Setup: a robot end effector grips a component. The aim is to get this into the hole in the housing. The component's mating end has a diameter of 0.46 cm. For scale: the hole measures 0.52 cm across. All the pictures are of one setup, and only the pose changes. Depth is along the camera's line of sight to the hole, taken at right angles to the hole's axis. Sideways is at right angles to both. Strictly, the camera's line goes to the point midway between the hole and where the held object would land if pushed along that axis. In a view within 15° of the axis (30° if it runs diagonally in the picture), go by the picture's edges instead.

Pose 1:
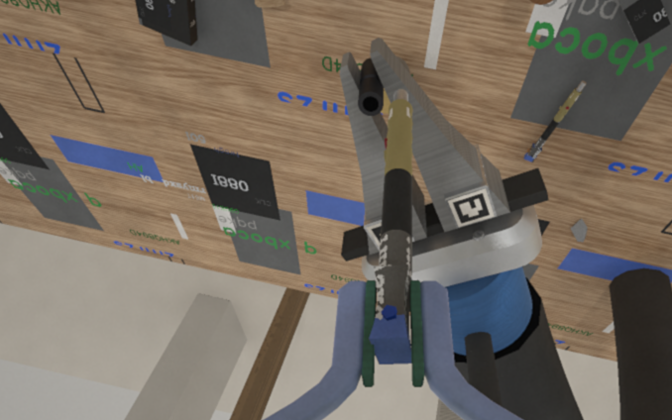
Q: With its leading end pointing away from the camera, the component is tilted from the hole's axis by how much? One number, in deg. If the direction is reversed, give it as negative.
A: -1

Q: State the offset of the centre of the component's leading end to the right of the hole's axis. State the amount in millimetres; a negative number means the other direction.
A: 9.4

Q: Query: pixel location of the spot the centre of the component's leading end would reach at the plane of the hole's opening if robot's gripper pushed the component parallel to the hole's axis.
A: (400, 90)

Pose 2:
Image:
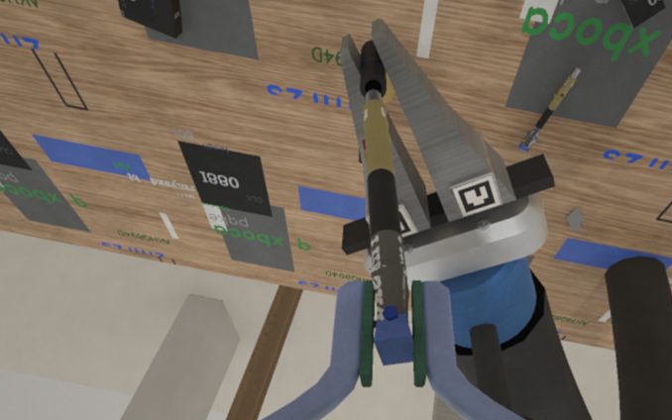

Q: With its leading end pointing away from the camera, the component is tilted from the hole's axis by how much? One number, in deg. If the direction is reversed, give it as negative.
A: 0

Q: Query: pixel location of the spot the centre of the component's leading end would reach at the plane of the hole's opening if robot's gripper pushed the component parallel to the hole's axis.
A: (373, 93)

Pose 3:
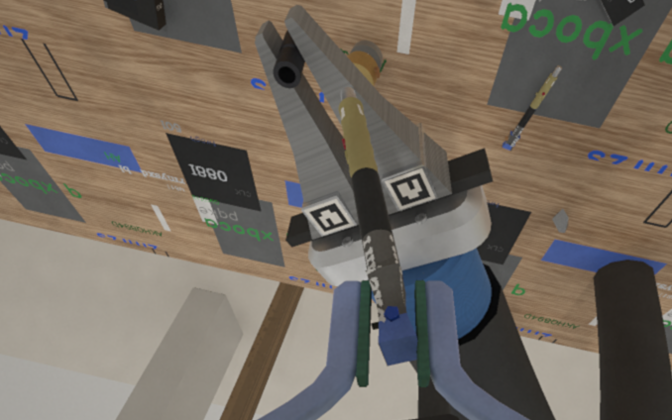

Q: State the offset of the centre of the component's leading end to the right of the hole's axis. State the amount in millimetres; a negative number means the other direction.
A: 18.3

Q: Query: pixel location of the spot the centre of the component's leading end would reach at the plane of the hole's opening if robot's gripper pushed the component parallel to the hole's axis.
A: (348, 86)

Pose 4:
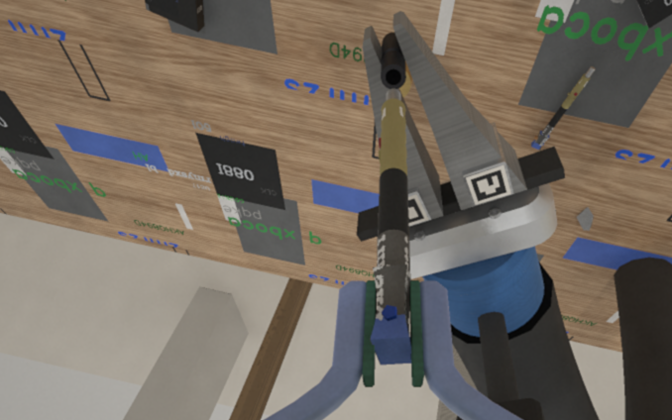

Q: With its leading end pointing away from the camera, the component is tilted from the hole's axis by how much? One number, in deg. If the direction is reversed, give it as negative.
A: 0

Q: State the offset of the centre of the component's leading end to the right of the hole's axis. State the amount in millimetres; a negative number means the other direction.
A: 0.0

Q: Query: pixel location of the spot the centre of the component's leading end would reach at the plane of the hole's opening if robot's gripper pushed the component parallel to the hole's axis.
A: (393, 77)

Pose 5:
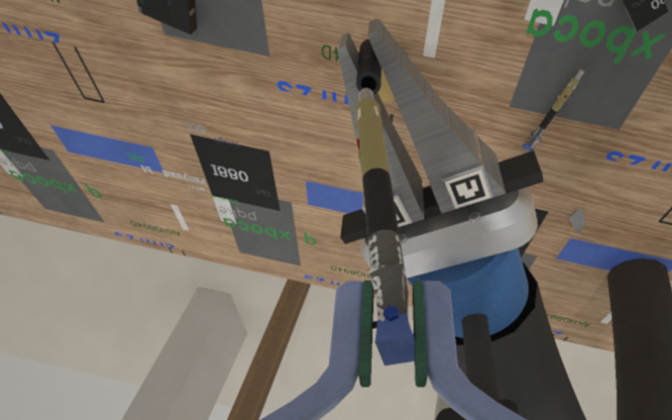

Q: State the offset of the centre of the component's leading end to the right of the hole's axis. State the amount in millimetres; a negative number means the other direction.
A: -0.6

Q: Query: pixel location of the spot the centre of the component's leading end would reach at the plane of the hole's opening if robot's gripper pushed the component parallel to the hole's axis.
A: (367, 75)

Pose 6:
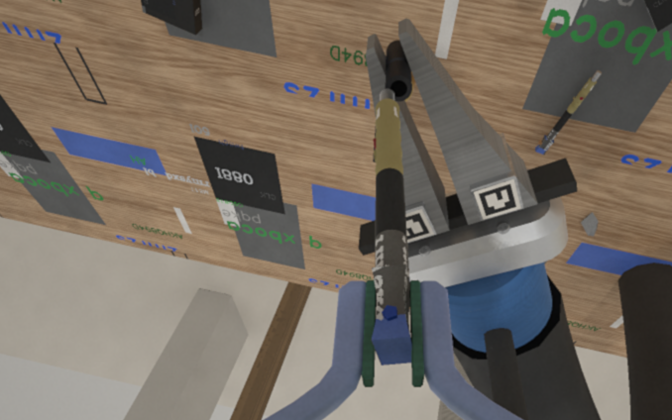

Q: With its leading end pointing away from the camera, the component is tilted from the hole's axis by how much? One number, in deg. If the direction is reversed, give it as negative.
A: 0

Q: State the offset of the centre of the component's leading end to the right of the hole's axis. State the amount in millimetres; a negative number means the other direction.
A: -3.5

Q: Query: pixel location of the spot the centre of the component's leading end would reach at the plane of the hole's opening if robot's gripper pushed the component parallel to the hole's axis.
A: (387, 95)

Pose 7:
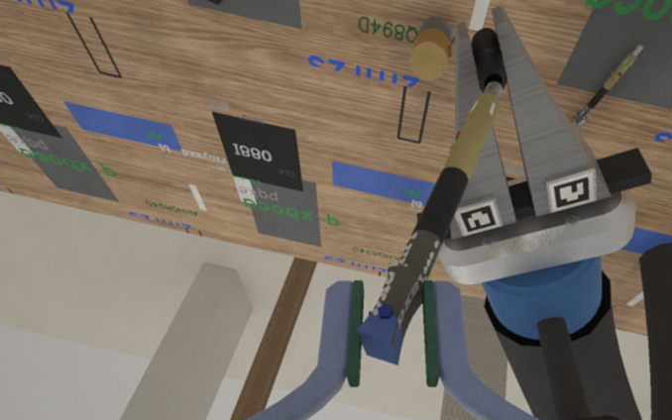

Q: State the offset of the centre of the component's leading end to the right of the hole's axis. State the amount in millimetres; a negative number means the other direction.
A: -0.1

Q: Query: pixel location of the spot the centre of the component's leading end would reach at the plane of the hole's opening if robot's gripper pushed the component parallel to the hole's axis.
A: (492, 82)

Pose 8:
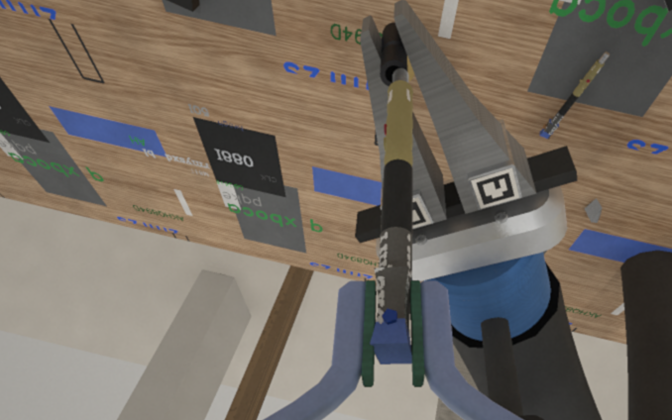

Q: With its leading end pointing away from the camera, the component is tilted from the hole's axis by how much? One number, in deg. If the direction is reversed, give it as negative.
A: -3

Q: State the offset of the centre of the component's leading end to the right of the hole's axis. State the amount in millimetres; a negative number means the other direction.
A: 2.1

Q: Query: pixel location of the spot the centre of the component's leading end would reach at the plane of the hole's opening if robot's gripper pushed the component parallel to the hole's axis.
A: (400, 74)
